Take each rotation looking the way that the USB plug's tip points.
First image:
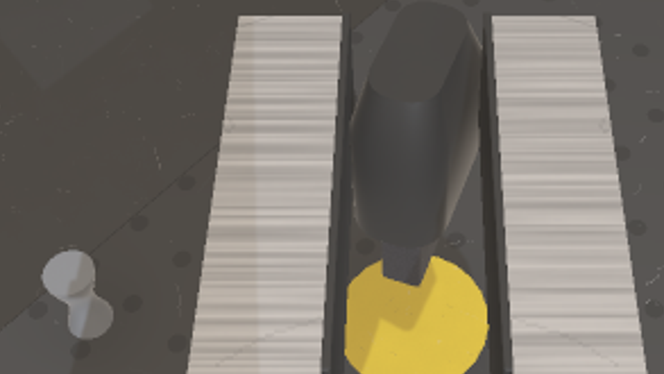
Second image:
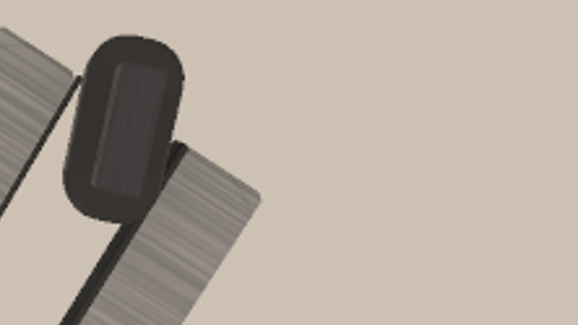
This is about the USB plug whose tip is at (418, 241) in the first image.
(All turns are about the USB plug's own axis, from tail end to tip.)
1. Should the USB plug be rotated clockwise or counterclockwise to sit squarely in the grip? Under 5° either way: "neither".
Counterclockwise
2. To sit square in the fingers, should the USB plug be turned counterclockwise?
Yes
